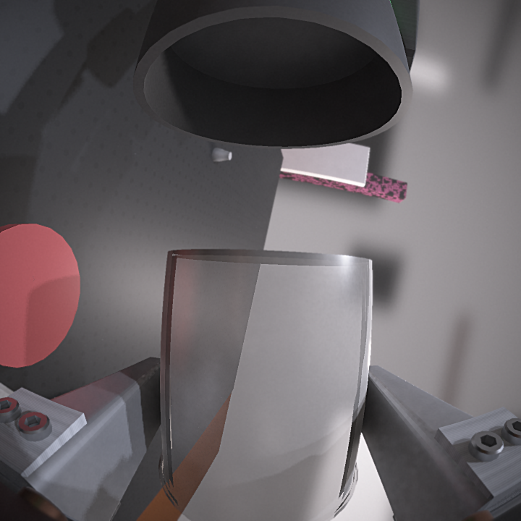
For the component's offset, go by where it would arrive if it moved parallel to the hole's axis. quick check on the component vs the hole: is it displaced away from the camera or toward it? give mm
away from the camera, 5.1 mm
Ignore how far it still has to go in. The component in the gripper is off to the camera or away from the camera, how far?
Away from the camera, 5.1 mm.
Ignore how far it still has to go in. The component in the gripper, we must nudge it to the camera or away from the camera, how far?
To the camera, 5.1 mm.
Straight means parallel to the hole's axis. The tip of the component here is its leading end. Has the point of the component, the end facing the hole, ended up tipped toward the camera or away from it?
Away from it
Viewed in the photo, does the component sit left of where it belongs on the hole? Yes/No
No
